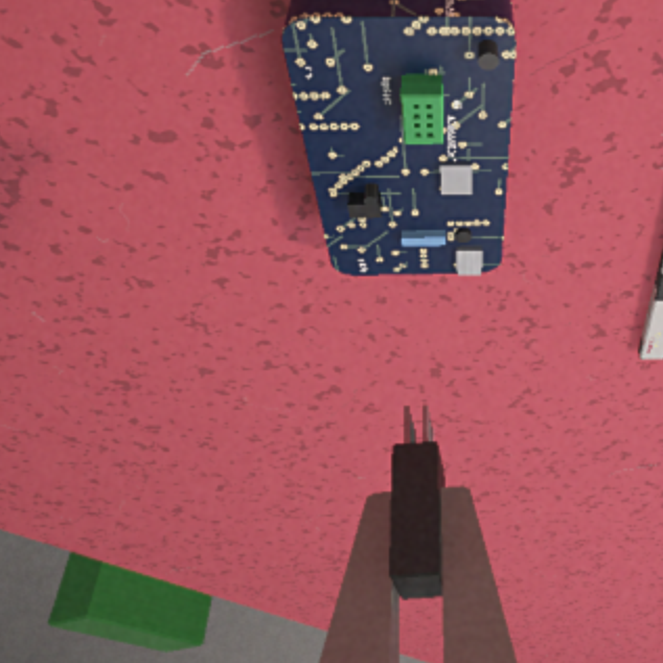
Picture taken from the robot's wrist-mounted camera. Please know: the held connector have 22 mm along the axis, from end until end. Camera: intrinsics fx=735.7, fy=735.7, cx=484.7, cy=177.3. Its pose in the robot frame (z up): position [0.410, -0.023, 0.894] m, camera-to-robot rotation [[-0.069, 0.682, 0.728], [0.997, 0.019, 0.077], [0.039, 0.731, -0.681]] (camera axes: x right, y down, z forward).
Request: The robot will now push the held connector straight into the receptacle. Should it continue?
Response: Not yet. Roll the held connector 4 degrees clockwise, as seen from its tail end. Move the held connector 0.001 m left. Then push it straight in.
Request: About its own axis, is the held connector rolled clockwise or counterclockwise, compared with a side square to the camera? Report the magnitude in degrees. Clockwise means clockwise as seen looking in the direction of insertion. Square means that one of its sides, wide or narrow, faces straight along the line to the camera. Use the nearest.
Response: counterclockwise, 6 degrees
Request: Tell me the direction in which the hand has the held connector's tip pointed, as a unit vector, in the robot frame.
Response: [-0.02, -0.02, -1.00]
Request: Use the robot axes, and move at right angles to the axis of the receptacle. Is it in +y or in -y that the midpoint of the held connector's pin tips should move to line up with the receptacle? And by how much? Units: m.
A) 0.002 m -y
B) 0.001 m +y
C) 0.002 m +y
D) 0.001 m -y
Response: D
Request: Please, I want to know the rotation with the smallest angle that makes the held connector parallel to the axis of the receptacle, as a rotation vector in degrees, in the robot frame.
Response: [1, -1, 0]
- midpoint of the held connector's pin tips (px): (419, 418)
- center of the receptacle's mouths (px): (422, 121)
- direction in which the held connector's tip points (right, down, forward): [-0.06, -0.74, 0.67]
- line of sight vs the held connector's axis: 66 degrees
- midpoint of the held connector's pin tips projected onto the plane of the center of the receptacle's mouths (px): (426, 122)
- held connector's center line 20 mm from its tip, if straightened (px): (415, 570)
